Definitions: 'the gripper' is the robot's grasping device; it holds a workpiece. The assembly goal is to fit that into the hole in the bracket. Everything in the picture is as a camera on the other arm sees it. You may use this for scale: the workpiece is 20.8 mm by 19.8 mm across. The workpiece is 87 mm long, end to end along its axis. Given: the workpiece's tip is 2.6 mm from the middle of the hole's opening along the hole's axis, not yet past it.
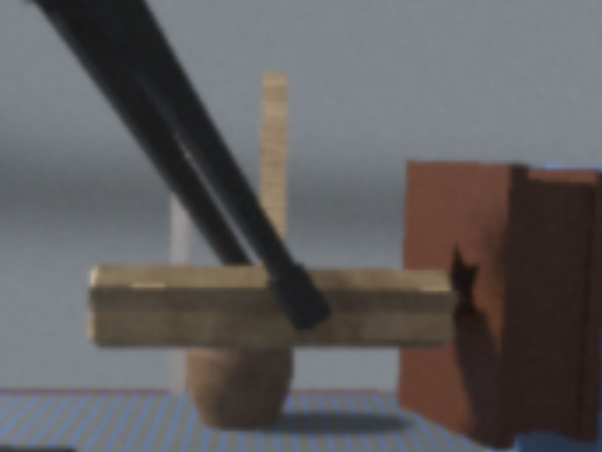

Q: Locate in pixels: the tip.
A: x=451, y=310
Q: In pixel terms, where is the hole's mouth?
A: x=460, y=289
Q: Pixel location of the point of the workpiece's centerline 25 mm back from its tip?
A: x=354, y=310
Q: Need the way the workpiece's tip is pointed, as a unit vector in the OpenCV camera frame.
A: [0.96, 0.00, 0.29]
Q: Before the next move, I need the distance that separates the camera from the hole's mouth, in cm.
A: 28.2 cm
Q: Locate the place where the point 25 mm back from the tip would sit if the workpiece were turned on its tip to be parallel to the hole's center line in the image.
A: x=361, y=312
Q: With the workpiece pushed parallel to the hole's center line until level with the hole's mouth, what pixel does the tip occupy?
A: x=460, y=310
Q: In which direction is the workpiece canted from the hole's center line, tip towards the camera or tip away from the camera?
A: towards
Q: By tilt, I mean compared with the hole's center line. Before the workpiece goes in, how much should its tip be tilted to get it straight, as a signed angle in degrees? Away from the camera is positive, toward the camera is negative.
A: +16°
